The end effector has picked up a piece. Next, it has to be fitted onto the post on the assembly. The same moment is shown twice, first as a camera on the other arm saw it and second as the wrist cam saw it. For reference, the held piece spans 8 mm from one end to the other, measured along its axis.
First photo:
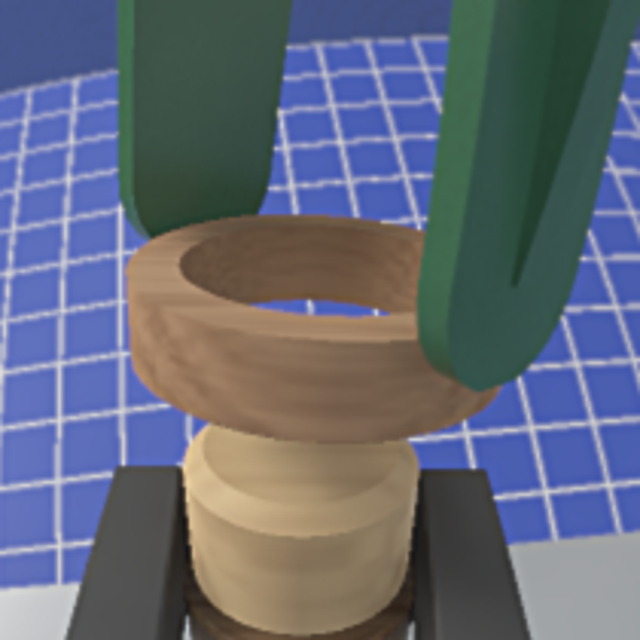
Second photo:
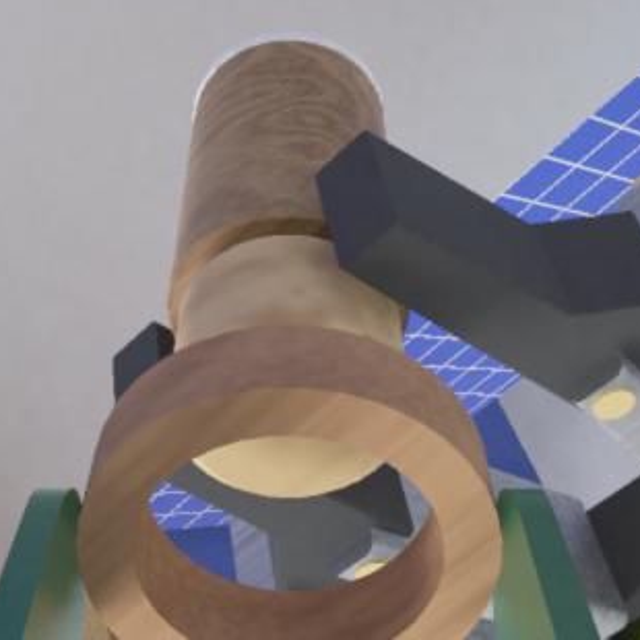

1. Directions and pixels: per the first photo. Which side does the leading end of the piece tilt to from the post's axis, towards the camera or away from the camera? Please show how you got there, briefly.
Leading end at (318, 349)
10 mm back along its center line: (324, 243)
If it were straight, that would be at (319, 245)
The difference has a component of 2.2 px away from the camera
At about 3.94 px/mm, that's 2.2 / 3.94 = 0.6 mm
Its rear end leans asin(0.6 / 10) = 3° that way, so its leading end points towards the camera
Answer: towards
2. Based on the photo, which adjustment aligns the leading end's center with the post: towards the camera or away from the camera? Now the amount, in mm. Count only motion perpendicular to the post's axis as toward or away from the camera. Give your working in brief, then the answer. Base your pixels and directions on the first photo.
The first photo: leading end at (318, 349), post at (301, 442)
The second photo: leading end at (290, 485), post at (288, 425)
Let g be the gap along the axis, d the offset away from the first photo's camera, and s the offset to the right in the first photo
s ≈ 1.5 mm
In the first photo it looks 8.5 mm out along the axis: 0.83 g + 0.56 d - 0.01 s = 8.5
In the second photo it looks 5.1 mm out along the axis: 0.69 g - 0.5 d - 0.53 s = 5.1
Solving: g = 9.4 mm, d = 1.2 mm
Answer: towards, 1.2 mm
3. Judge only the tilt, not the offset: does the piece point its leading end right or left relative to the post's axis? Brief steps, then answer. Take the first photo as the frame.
Leading end at (318, 349)
10 mm back along its center line: (324, 243)
If it were straight, that would be at (319, 245)
The difference has a component of 4.6 px right
At about 11.76 px/mm, that's 4.6 / 11.76 = 0.4 mm
Its rear end leans asin(0.4 / 10) = 2° that way, so its leading end points left
Answer: left
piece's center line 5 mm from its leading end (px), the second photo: (289, 528)
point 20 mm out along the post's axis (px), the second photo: (288, 604)
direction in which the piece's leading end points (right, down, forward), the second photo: [0.01, -0.44, 0.90]
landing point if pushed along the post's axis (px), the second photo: (289, 409)
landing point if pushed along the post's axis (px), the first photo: (316, 435)
